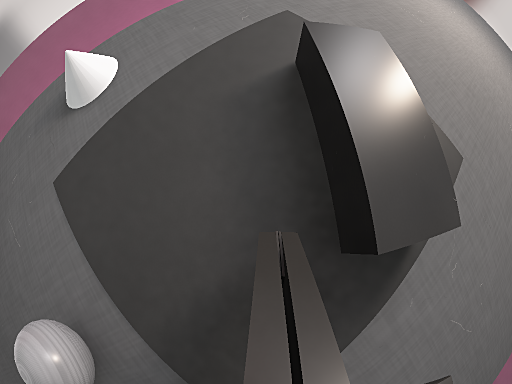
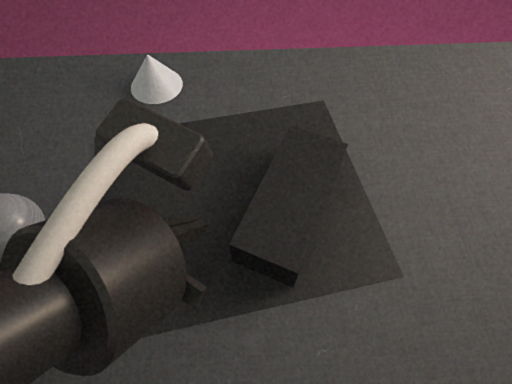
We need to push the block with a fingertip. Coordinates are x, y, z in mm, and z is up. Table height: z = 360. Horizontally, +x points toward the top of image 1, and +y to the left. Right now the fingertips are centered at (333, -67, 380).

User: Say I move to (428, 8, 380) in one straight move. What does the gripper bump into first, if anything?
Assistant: Nothing

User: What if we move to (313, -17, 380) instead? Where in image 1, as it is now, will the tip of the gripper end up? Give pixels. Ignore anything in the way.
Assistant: (161, 280)

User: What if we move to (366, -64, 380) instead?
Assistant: (268, 163)
